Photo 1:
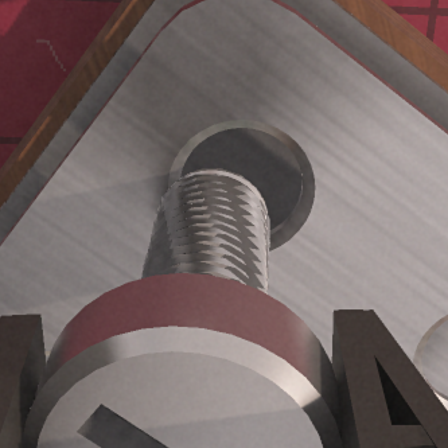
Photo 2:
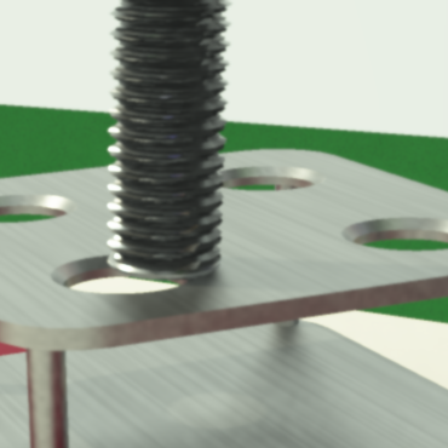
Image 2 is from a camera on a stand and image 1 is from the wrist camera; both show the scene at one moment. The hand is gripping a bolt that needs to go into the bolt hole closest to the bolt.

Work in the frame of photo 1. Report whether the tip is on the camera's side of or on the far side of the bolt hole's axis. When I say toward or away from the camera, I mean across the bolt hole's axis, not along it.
far side
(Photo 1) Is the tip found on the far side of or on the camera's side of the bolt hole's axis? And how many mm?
far side, 4.1 mm
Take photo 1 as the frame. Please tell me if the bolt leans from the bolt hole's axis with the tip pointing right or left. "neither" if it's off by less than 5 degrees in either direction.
neither
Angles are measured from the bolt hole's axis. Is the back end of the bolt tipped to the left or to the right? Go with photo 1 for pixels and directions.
left
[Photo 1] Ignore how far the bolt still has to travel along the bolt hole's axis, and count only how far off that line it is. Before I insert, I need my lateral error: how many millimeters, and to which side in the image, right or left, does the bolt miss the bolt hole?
3.9 mm, left
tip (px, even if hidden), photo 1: (213, 219)
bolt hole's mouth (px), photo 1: (241, 190)
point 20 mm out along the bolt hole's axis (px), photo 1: (243, 253)
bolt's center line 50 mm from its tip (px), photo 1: (187, 424)
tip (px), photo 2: (164, 265)
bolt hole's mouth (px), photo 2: (124, 272)
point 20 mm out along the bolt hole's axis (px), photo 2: (121, 126)
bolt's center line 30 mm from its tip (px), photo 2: (169, 43)
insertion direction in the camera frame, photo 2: [0.04, 0.93, 0.36]
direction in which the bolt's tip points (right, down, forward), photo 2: [0.01, 0.93, 0.38]
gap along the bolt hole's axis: 0.4 mm
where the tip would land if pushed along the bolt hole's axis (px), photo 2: (164, 268)
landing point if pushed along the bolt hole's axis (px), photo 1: (213, 217)
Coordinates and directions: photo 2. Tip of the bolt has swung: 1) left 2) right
1
